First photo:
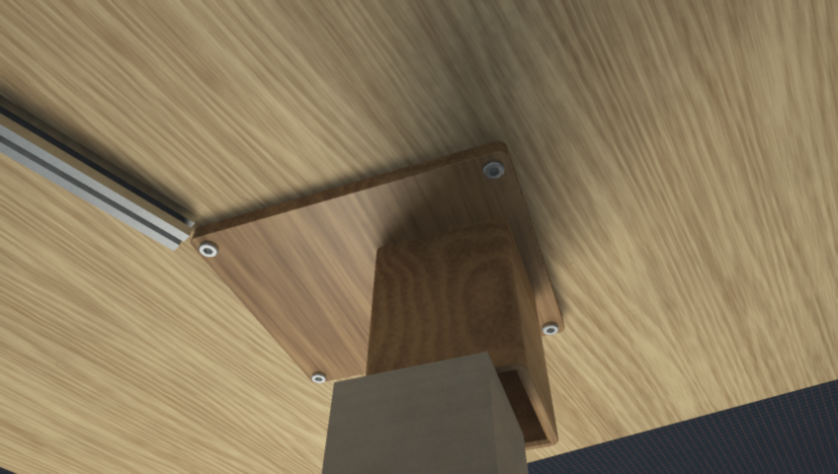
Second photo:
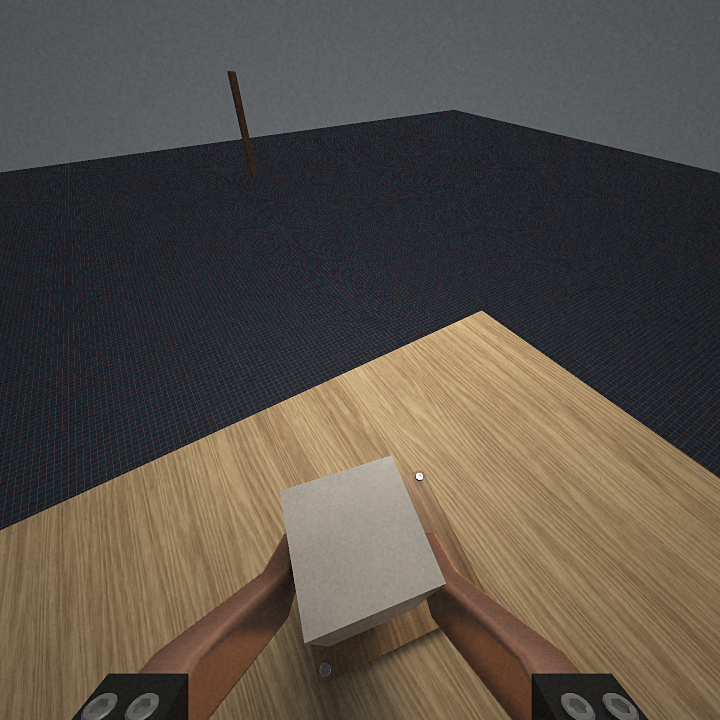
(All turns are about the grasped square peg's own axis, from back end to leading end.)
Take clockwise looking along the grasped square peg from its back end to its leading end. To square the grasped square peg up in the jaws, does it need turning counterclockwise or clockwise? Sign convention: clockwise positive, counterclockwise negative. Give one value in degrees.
18

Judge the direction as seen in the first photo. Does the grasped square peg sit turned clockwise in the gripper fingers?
No

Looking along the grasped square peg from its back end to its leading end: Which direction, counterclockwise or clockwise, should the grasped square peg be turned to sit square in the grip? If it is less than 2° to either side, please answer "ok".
Clockwise
